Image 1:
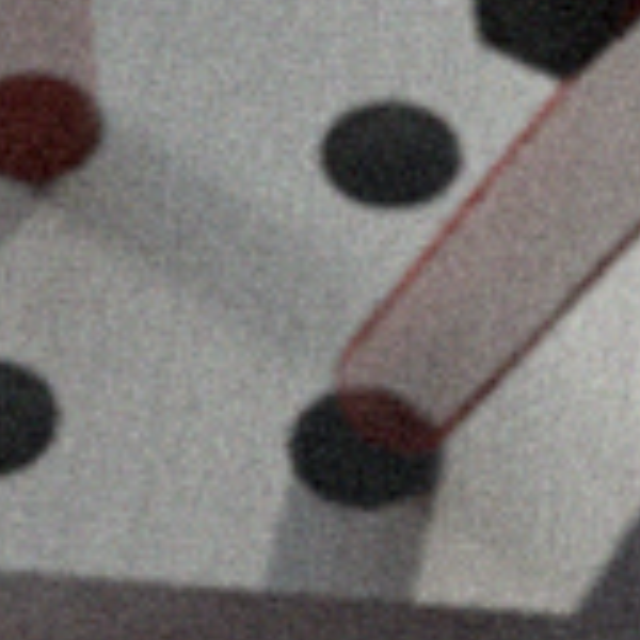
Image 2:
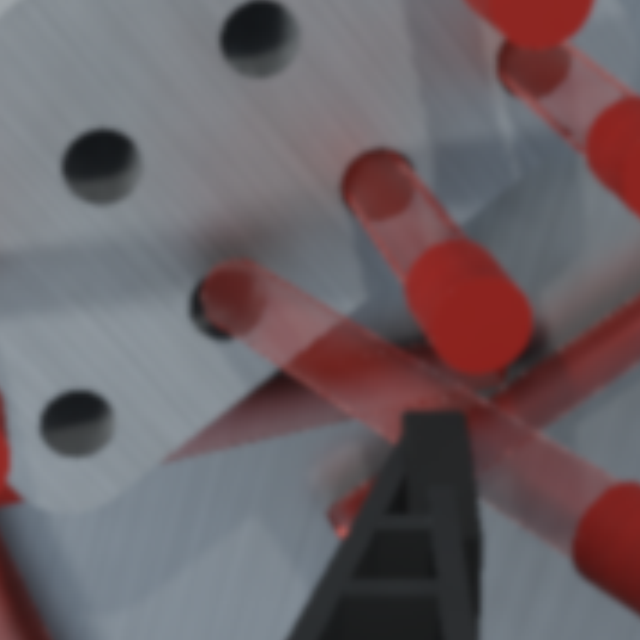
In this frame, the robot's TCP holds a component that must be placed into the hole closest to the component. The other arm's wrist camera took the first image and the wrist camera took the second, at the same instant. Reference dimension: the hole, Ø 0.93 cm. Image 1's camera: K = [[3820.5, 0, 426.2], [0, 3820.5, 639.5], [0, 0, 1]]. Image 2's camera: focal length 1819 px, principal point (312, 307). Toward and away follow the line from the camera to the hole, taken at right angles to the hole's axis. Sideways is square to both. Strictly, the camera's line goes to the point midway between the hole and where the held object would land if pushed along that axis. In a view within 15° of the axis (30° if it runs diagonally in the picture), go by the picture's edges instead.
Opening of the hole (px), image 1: (363, 447)
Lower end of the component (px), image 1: (397, 391)
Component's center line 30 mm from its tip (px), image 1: (567, 199)
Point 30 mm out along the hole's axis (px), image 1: (375, 122)
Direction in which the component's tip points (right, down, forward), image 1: [-0.31, 0.28, 0.91]
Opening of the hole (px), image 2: (226, 305)
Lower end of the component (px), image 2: (229, 289)
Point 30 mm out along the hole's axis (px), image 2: (272, 415)
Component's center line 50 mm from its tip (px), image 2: (501, 461)
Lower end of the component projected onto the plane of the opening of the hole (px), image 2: (226, 281)
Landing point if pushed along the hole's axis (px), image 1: (396, 417)
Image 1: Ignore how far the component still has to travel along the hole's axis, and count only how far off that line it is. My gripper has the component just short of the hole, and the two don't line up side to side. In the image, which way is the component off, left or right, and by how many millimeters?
Right, 1.9 mm
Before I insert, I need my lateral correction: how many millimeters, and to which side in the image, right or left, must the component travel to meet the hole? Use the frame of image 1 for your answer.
1.9 mm, left
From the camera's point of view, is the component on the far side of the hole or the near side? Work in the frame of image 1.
The far side
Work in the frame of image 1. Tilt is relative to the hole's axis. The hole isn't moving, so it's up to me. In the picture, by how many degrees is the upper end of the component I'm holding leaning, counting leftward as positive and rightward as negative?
-16°
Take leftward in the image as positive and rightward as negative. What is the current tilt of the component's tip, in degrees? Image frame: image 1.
16°
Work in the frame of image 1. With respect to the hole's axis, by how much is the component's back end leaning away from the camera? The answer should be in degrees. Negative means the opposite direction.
-15
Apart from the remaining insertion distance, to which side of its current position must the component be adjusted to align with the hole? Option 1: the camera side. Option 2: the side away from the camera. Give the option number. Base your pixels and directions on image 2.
2
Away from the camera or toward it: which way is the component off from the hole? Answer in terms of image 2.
toward
